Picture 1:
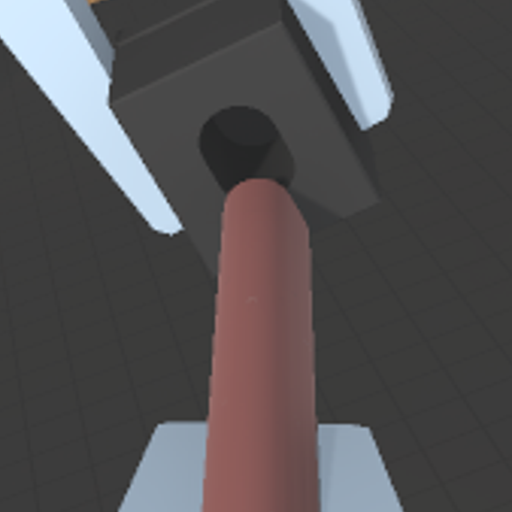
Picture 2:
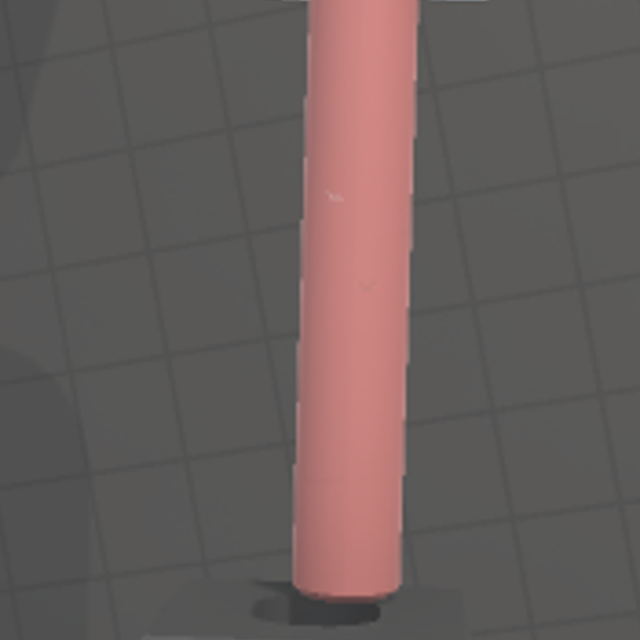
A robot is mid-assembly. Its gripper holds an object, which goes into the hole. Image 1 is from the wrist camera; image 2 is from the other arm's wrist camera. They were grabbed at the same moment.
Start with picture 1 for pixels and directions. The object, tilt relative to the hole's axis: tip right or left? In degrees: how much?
right, 2°
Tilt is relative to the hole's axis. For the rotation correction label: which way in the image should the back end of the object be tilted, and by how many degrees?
Right, 2°
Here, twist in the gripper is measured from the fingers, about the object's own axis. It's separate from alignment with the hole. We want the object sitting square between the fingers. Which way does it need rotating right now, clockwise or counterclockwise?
It needs rotating clockwise, by 29°.
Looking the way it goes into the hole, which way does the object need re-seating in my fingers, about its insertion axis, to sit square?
Clockwise
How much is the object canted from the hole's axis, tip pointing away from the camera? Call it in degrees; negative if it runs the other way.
+4
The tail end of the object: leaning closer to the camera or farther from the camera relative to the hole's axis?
closer
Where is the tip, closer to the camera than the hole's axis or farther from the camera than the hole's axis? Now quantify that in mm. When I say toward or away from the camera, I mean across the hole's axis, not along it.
farther, 9.0 mm
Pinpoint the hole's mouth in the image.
[247, 155]
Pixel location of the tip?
[266, 221]
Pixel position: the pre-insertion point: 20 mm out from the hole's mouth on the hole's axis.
[250, 238]
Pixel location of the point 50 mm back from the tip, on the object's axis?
[262, 447]
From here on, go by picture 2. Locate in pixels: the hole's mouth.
[315, 610]
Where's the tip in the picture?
[346, 585]
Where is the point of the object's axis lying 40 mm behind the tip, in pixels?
[361, 89]
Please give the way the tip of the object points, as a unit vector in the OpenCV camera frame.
[-0.03, 1.00, 0.05]
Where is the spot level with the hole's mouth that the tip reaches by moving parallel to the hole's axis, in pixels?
[345, 592]
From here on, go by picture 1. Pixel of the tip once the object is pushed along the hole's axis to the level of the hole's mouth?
[266, 218]
